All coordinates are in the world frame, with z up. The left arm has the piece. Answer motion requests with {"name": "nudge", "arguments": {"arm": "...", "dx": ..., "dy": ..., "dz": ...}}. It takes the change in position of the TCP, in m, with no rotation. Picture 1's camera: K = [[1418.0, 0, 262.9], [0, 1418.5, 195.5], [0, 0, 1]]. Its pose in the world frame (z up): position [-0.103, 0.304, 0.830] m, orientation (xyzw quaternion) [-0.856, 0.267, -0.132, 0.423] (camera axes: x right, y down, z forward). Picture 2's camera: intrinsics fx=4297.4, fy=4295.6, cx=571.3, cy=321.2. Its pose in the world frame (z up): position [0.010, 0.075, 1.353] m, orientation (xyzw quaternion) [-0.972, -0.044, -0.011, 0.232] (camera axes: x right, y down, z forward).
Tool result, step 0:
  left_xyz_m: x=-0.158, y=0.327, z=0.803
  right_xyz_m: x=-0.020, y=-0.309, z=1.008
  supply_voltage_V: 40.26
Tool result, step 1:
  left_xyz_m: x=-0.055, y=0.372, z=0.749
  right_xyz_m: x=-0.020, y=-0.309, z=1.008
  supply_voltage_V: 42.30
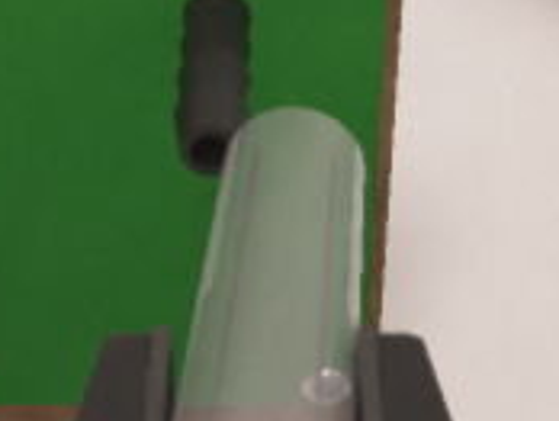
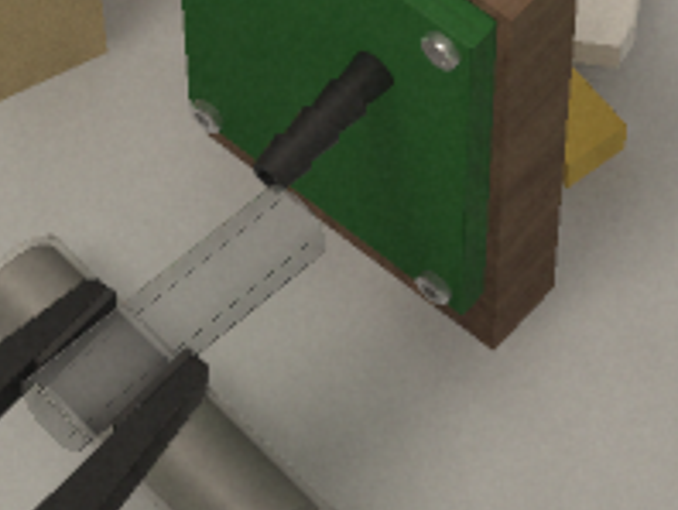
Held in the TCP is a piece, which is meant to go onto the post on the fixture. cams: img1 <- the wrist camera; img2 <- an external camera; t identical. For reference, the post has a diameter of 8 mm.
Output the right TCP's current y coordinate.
-0.309 m

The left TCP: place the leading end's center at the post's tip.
{"name": "nudge", "arguments": {"arm": "left", "dx": -0.006, "dy": 0.007, "dz": 0.000}}

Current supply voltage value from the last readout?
42.30 V

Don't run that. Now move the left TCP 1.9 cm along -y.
{"name": "nudge", "arguments": {"arm": "left", "dx": 0.000, "dy": -0.019, "dz": 0.000}}

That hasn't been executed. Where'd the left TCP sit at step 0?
x=-0.158, y=0.327, z=0.803
